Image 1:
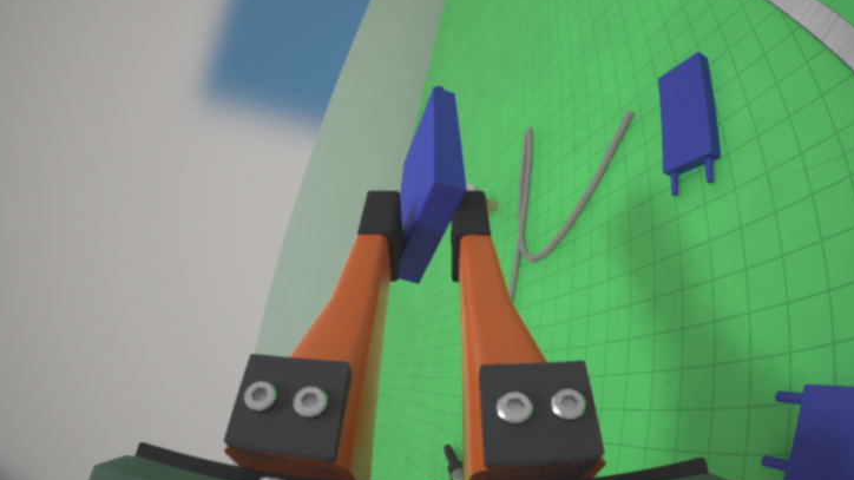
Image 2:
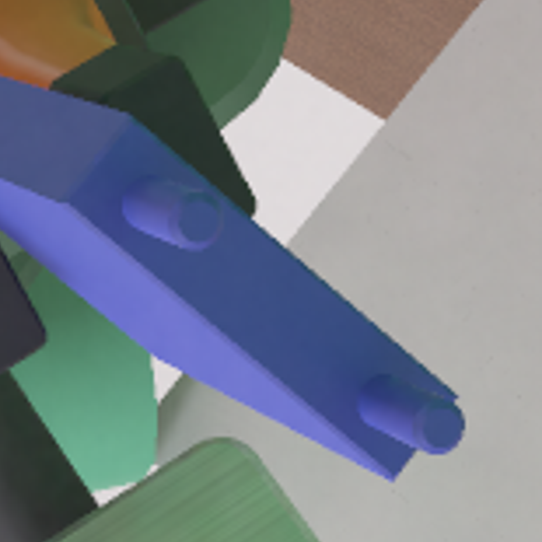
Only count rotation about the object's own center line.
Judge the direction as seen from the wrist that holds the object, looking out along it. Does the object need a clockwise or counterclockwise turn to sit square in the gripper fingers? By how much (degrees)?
counterclockwise, 21°
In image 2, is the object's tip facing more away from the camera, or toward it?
toward
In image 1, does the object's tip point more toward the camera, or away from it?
away
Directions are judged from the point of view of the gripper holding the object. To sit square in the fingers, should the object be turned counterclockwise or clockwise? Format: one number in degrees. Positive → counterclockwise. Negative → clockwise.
+21
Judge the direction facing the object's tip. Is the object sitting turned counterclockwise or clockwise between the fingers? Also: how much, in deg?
counterclockwise, 21°
